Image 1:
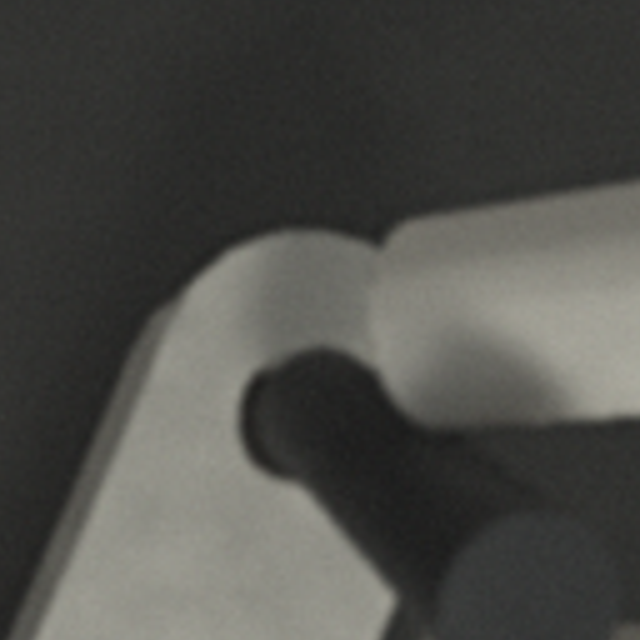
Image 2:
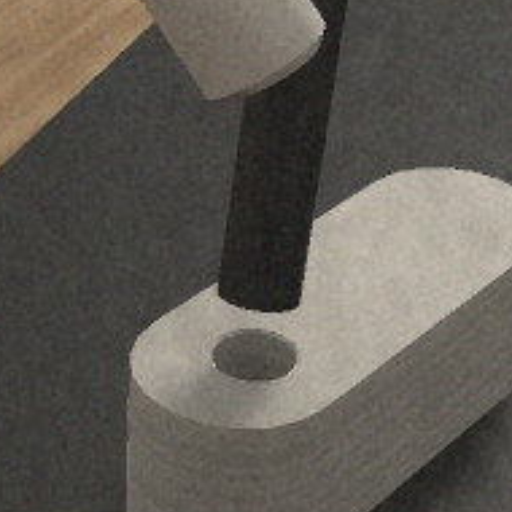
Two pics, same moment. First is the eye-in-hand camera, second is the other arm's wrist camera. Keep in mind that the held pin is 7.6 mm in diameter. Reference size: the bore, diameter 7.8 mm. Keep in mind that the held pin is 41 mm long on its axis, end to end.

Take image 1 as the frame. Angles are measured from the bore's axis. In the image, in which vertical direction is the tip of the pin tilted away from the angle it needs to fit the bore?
Up

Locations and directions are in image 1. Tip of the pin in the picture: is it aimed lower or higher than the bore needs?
higher
